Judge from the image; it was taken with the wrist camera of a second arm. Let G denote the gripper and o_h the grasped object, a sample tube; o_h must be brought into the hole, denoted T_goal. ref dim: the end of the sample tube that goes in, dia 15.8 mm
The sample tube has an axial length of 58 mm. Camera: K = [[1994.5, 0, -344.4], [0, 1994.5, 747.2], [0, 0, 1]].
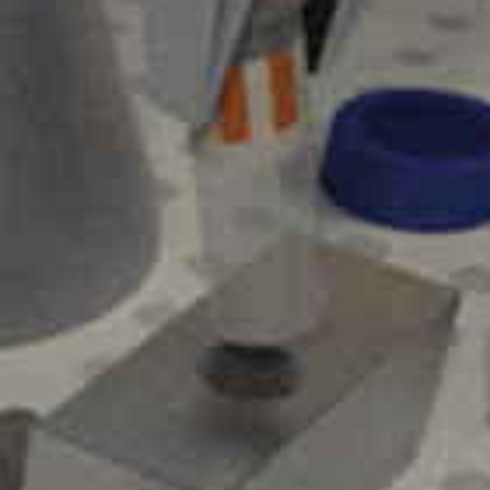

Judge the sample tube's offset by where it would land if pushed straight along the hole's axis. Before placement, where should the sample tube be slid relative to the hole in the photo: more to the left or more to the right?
It should be slid more to the left.
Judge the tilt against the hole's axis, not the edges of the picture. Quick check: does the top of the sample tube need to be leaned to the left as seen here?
No.
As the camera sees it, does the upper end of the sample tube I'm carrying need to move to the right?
Yes
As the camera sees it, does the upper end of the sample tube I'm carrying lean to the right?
No
